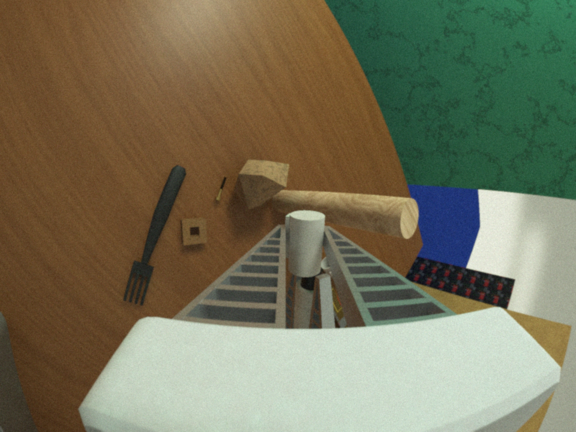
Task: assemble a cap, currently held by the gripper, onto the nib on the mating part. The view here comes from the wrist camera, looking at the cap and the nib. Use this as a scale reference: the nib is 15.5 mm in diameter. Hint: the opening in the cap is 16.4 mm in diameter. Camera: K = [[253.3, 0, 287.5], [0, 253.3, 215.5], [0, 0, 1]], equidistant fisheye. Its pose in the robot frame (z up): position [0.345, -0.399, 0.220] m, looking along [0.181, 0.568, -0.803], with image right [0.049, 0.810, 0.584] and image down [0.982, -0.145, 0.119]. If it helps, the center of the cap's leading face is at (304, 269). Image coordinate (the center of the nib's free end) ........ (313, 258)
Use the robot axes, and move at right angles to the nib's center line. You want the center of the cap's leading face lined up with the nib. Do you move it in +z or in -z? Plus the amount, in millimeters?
-z, 8.2 mm
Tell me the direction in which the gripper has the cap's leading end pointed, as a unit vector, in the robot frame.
[0.99, 0.00, -0.13]
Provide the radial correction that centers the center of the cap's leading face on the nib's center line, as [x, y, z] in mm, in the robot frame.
[-1.1, 14.7, -8.2]
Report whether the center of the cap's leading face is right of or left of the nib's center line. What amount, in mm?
Left, 5.4 mm
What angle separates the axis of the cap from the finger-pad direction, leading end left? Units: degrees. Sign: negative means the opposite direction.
0.0
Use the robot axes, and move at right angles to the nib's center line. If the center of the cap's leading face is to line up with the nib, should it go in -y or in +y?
+y
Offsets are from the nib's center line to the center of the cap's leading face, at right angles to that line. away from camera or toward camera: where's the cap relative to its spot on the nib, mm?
toward camera, 16.0 mm
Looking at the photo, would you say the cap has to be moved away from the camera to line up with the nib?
Yes
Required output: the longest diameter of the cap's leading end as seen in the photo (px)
32 px
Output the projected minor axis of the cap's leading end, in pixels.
15 px
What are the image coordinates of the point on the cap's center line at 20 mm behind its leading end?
(306, 238)
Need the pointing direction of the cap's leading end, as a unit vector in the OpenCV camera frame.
[-0.03, 0.96, 0.29]
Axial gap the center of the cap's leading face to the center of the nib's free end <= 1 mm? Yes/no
Yes
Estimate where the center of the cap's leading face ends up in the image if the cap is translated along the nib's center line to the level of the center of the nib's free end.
(304, 269)
